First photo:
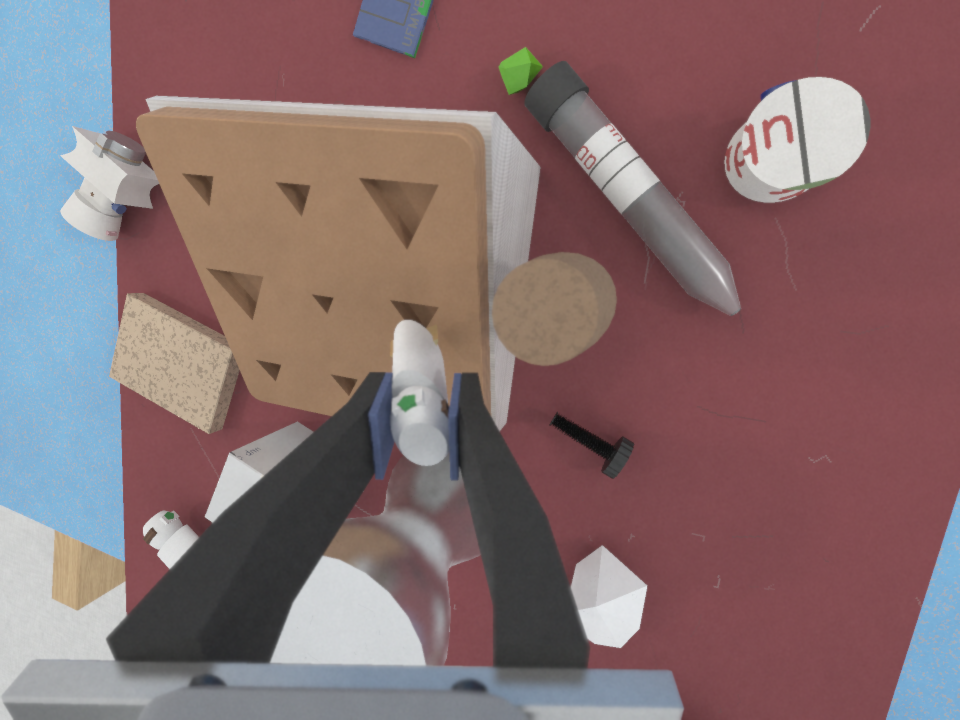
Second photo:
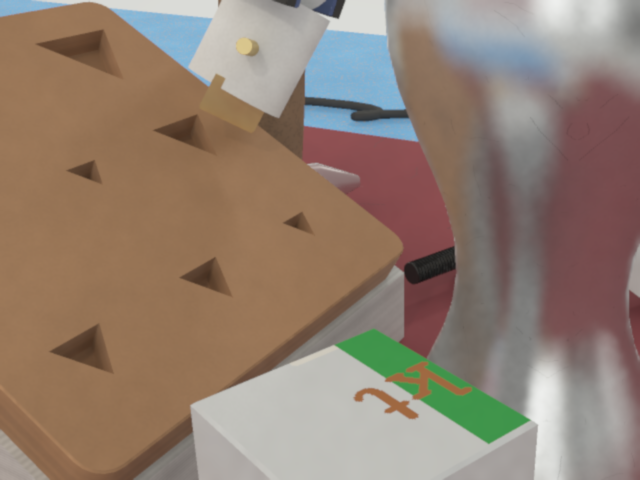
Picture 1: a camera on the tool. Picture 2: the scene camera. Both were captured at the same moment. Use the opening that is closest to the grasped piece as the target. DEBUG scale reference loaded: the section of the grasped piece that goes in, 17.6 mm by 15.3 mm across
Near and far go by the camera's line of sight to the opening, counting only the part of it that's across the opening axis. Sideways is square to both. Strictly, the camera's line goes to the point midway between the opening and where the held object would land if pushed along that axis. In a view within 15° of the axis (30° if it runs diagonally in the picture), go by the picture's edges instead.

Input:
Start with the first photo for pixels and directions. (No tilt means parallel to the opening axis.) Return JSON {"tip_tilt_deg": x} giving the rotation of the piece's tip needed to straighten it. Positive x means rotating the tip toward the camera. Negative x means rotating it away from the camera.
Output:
{"tip_tilt_deg": 18.7}

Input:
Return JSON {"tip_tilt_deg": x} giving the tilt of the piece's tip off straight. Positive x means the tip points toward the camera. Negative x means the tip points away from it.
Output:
{"tip_tilt_deg": -18.7}

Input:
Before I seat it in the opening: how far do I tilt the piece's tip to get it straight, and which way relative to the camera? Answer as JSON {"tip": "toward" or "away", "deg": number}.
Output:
{"tip": "toward", "deg": 18.7}

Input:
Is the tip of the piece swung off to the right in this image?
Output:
No.

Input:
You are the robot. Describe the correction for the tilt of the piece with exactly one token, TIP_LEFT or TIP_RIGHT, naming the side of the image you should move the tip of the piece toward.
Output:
TIP_RIGHT

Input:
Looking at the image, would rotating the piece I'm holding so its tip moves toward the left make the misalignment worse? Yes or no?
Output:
Yes

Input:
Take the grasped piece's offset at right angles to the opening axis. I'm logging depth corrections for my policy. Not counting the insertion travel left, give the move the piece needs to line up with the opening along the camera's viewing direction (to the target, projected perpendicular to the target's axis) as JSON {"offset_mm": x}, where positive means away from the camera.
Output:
{"offset_mm": -2}

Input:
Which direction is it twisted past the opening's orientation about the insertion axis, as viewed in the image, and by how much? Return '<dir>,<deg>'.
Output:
counterclockwise,17.5

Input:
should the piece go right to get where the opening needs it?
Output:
no

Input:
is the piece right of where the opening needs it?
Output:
yes
